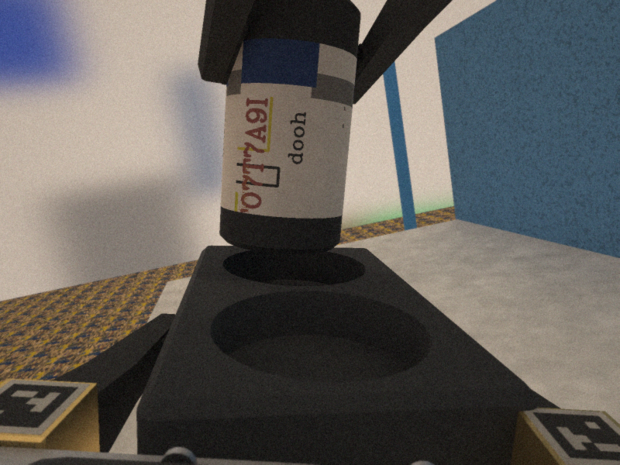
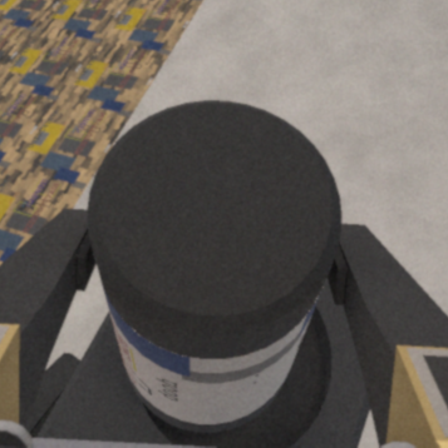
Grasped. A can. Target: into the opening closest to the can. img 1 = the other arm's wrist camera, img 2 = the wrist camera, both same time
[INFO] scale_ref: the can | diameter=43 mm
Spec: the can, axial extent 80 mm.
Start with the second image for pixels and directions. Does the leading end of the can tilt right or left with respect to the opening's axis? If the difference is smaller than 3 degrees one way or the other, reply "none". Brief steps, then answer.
Leading end at (207, 341)
50 mm back along its center line: (211, 266)
If it were straight, that would be at (203, 265)
The difference has a component of 8.7 px right
At about 5.0 px/mm, that's 8.7 / 5.0 = 1.7 mm
Its tail end leans asin(1.7 / 50) = 2° that way, so its leading end points left
Final answer: none
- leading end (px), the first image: (279, 241)
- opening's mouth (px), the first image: (294, 264)
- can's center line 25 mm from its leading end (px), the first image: (284, 171)
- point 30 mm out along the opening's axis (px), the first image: (298, 183)
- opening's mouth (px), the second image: (232, 353)
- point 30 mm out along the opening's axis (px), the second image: (234, 315)
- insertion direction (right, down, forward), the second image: [0.00, 0.61, 0.79]
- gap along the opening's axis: 9.0 mm
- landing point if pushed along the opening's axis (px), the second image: (208, 351)
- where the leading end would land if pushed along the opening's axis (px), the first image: (278, 265)
